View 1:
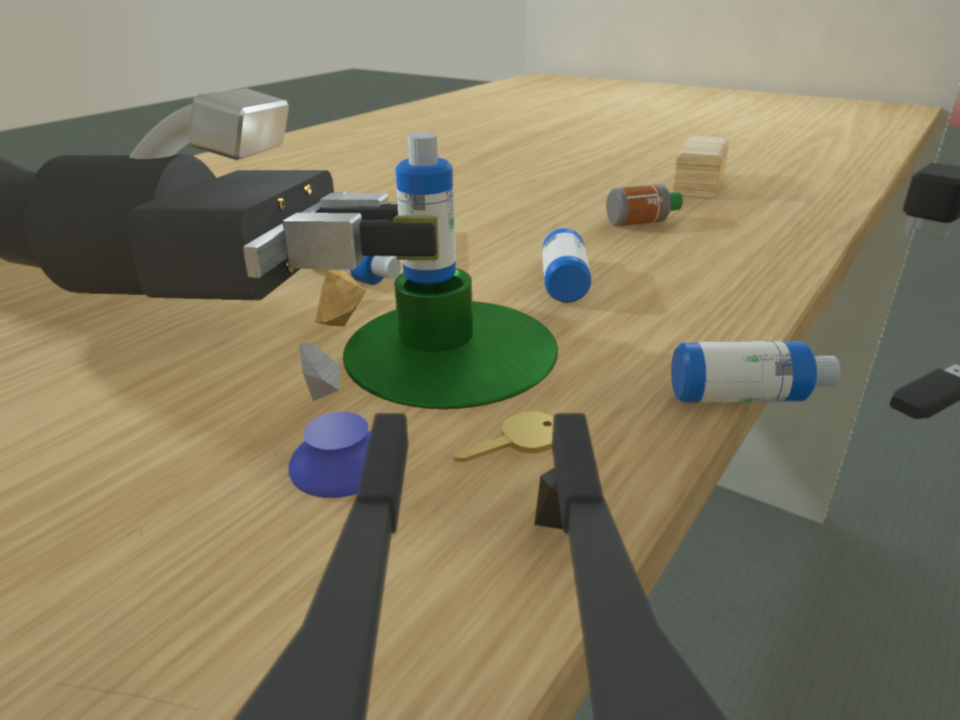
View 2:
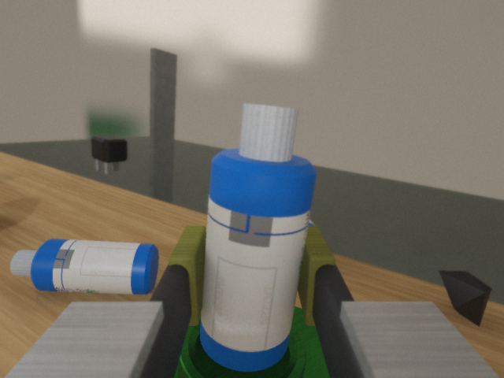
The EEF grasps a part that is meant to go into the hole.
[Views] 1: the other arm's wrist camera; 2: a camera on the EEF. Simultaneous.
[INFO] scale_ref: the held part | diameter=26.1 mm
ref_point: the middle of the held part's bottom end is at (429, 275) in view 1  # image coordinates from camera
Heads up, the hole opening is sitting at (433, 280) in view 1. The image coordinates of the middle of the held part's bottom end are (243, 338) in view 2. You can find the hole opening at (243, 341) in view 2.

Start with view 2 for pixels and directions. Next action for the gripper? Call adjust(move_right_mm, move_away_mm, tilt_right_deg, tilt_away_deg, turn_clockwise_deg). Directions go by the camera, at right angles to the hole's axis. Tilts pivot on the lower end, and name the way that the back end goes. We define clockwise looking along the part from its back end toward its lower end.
adjust(0.0, 1.5, 0, 0, 0)
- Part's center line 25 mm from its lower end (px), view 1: (427, 226)
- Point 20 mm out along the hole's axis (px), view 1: (431, 241)
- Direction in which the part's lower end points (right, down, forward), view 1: [0.01, 0.86, 0.50]
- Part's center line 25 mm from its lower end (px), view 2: (252, 264)
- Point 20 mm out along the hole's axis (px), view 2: (250, 284)
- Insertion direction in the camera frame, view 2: [-0.10, 0.96, 0.27]
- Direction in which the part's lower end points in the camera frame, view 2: [-0.10, 0.96, 0.27]
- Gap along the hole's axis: 2.4 mm
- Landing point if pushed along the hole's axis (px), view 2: (242, 345)
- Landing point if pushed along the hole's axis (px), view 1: (430, 279)
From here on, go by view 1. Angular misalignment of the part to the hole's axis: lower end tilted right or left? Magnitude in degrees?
0°
